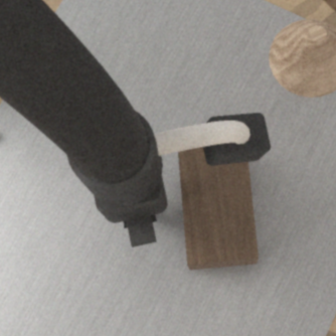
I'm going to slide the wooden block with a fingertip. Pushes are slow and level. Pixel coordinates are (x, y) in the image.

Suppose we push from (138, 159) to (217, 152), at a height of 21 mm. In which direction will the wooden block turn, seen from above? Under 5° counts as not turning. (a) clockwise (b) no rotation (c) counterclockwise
a
